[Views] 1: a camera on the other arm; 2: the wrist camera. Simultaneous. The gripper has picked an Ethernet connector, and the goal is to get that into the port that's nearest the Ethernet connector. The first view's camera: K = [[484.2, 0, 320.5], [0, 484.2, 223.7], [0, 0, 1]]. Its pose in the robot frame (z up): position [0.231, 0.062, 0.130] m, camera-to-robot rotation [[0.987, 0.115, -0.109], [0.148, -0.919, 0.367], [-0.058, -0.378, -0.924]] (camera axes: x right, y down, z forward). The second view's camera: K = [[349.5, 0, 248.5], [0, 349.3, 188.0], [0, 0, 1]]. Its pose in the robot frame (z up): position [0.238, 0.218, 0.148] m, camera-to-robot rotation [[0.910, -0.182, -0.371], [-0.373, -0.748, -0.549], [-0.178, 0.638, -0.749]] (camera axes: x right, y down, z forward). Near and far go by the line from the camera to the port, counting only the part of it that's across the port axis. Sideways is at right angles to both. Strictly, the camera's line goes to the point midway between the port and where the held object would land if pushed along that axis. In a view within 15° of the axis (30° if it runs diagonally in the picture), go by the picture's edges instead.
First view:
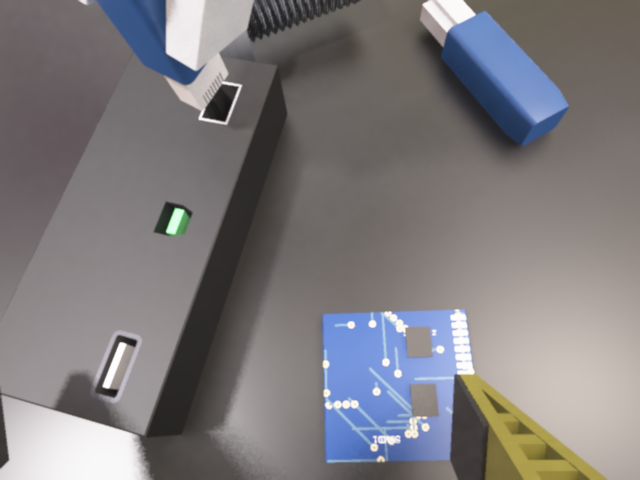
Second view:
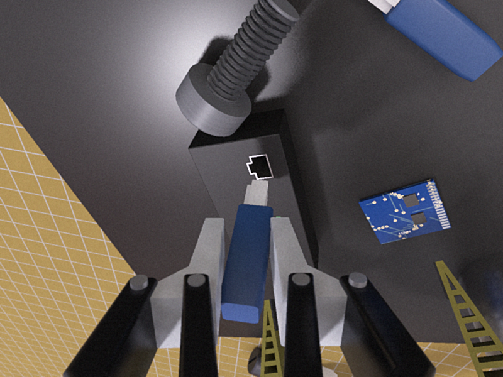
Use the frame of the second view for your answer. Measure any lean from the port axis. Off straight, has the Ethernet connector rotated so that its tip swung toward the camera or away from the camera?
Toward the camera
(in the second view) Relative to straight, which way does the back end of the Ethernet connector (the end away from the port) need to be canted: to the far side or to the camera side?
Camera side
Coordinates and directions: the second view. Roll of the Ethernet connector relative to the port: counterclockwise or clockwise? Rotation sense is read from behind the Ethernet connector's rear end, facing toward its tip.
Clockwise
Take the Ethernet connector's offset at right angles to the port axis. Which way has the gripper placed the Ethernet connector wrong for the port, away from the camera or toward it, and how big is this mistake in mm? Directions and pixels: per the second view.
Away from the camera, 3 mm.
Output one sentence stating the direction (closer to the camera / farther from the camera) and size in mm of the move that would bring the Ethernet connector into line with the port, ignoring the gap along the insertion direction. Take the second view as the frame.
Move it 3 mm closer to the camera.
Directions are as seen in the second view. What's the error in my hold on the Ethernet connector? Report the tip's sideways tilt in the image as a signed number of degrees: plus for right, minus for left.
-3°
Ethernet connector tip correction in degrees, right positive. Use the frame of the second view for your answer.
3
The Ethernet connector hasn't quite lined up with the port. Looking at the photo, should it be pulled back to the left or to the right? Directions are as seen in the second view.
It should be pulled back to the left.
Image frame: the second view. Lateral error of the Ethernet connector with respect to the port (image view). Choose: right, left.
Right
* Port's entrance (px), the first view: [220, 102]
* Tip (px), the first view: [205, 87]
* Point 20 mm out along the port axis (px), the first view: [199, 49]
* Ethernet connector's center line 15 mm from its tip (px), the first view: [183, 49]
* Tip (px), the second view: [260, 189]
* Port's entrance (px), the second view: [261, 167]
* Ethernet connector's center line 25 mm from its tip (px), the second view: [252, 236]
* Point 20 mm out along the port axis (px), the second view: [254, 196]
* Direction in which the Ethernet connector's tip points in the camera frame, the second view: [0.14, -0.72, 0.68]
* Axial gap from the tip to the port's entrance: 11 mm
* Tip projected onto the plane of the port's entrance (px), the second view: [264, 173]
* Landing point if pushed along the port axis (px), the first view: [216, 113]
